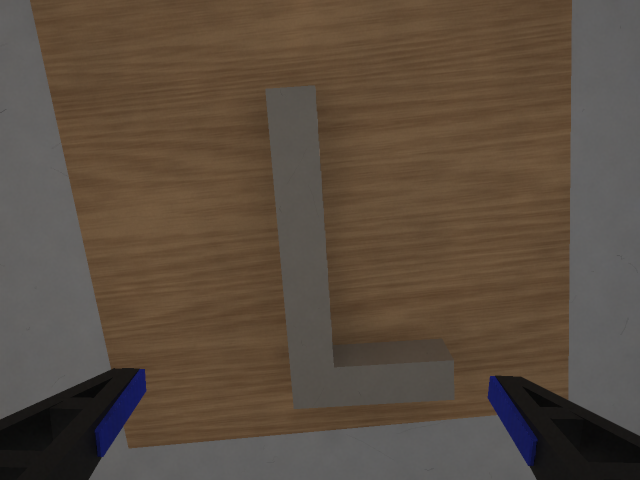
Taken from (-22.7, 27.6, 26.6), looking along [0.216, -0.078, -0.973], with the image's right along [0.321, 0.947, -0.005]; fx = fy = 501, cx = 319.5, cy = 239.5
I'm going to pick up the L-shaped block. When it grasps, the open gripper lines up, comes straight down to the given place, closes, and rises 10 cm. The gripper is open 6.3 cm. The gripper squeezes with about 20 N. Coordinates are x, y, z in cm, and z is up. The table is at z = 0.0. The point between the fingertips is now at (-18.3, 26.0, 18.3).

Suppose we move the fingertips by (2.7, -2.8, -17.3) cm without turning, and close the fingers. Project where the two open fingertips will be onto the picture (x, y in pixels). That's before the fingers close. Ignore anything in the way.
(228, 275) and (345, 278)

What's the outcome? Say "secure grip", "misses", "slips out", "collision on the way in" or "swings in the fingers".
secure grip

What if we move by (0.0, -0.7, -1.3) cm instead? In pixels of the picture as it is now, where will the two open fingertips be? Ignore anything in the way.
(139, 357) and (437, 363)

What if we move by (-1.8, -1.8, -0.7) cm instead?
(37, 309) and (364, 316)

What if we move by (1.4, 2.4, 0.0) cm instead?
(293, 408) and (631, 415)

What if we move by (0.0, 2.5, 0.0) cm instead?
(271, 340) and (620, 347)
